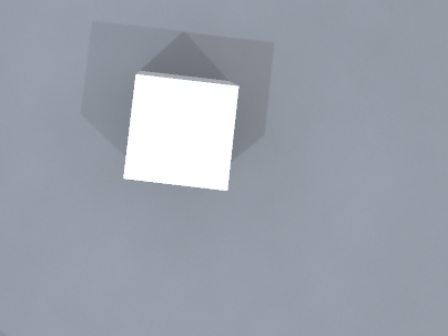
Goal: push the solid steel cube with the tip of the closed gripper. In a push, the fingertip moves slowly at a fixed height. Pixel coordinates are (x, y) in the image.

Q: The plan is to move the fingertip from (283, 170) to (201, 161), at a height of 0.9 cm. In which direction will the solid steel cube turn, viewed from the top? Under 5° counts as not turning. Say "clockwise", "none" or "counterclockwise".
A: clockwise
